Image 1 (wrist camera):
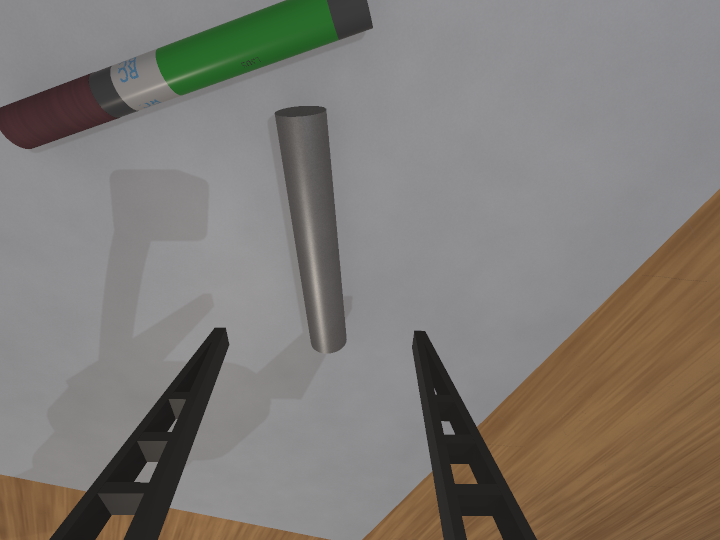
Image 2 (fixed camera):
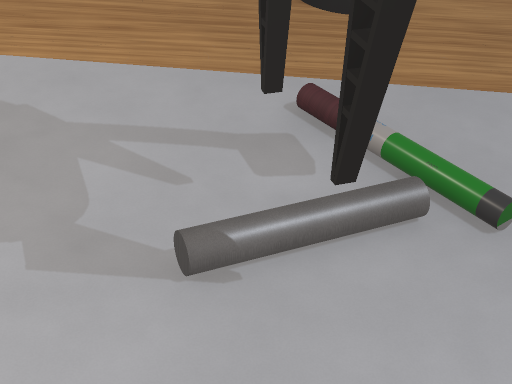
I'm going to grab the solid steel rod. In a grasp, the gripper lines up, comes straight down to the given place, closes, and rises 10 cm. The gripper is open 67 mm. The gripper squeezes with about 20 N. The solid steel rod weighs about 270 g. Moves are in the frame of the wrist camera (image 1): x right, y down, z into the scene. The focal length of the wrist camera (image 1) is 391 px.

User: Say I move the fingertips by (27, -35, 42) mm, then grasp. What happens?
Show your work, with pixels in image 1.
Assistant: Open fingertips: (316, 245) and (458, 248)
Their height above the table: 6 mm
Way in: a finger hits the solid steel rod at (313, 251).
Answer: A finger hits the solid steel rod on the way in.
